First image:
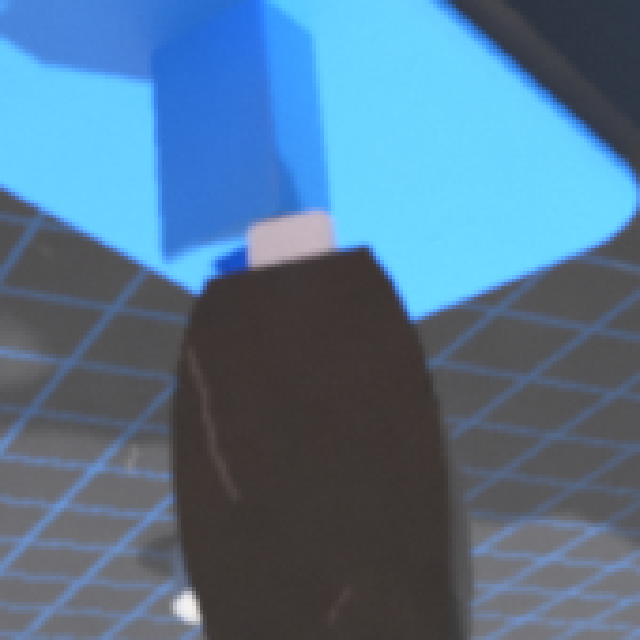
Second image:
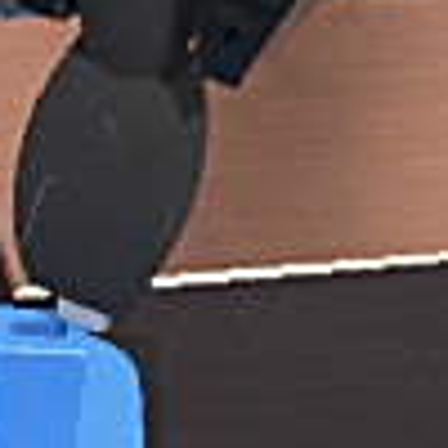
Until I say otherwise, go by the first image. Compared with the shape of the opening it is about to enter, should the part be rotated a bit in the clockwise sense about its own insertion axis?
No
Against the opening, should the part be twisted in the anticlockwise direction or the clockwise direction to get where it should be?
anticlockwise
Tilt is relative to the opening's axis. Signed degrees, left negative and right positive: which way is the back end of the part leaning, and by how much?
+2°
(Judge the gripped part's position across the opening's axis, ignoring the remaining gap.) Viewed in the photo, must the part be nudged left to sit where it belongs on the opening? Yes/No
Yes
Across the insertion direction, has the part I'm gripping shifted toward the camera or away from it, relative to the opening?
It has shifted toward the camera.
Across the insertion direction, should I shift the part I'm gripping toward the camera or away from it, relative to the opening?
I should shift it away from the camera.
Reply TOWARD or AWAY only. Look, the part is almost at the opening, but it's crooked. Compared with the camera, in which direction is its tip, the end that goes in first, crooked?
AWAY
